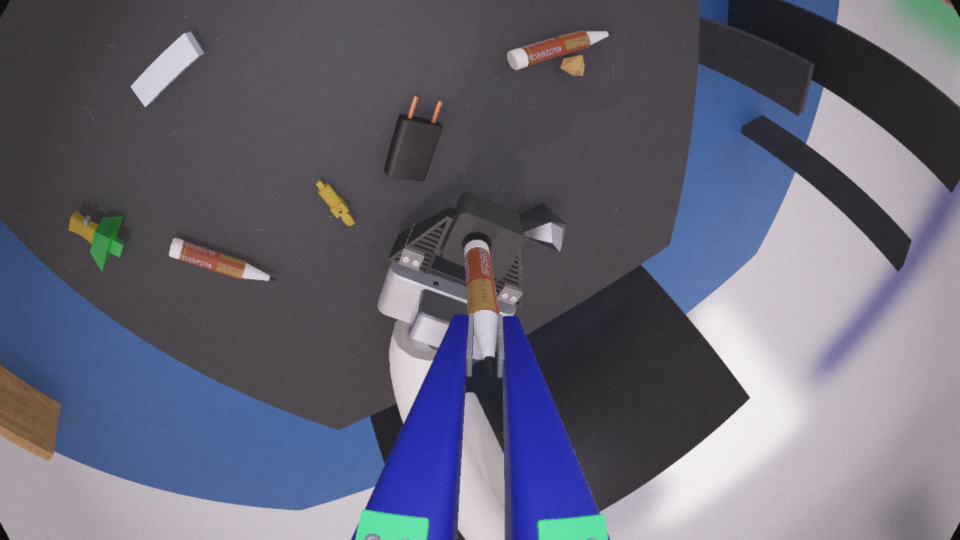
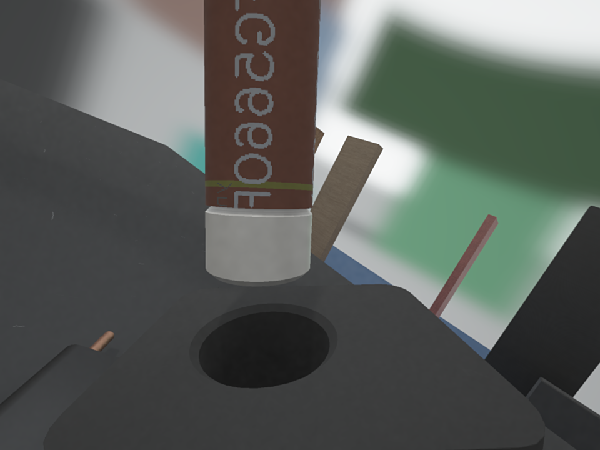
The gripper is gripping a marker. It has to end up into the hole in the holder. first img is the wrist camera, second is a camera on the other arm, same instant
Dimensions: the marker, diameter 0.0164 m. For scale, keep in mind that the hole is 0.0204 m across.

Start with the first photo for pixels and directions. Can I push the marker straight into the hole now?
Not yet. Tilt the marker's back end 3 deg to the left, pivoting on its leading end. Move the marker 2.3 mm away from the viewer. Then slide it straight in.
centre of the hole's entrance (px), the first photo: [476, 245]
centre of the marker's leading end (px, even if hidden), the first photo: [476, 249]
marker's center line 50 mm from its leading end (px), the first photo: [481, 295]
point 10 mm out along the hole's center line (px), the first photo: [476, 252]
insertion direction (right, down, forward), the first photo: [-0.01, -0.55, 0.84]
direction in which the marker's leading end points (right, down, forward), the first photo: [-0.06, -0.54, 0.84]
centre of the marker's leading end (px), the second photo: [259, 270]
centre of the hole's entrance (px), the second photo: [265, 334]
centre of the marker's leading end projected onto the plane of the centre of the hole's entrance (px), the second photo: [261, 327]
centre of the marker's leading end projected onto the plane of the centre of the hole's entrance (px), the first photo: [476, 242]
